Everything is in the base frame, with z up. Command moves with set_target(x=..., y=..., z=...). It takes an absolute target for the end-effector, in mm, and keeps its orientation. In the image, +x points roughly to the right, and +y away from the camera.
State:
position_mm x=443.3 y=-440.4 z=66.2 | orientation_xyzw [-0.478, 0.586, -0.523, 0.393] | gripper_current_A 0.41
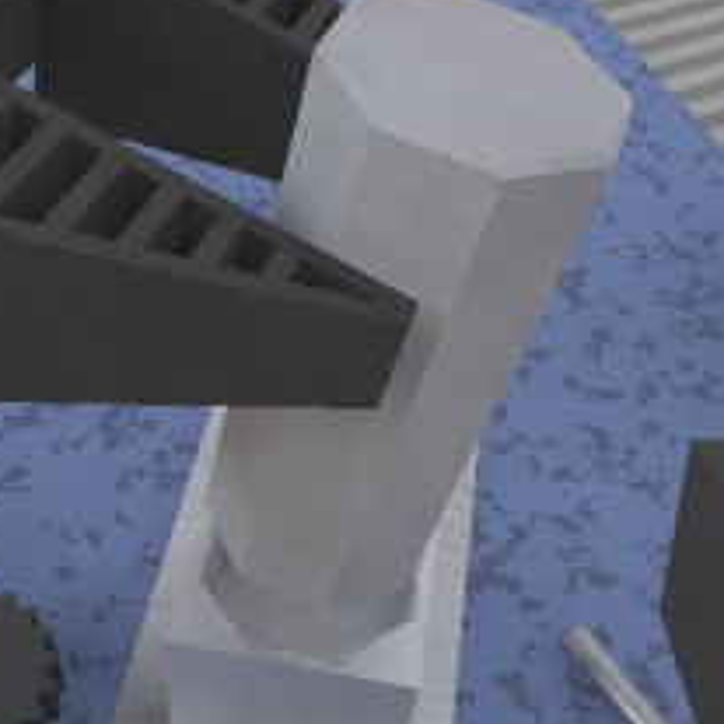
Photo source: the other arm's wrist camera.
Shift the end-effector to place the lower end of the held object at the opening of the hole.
set_target(x=443.4, y=-439.9, z=51.9)
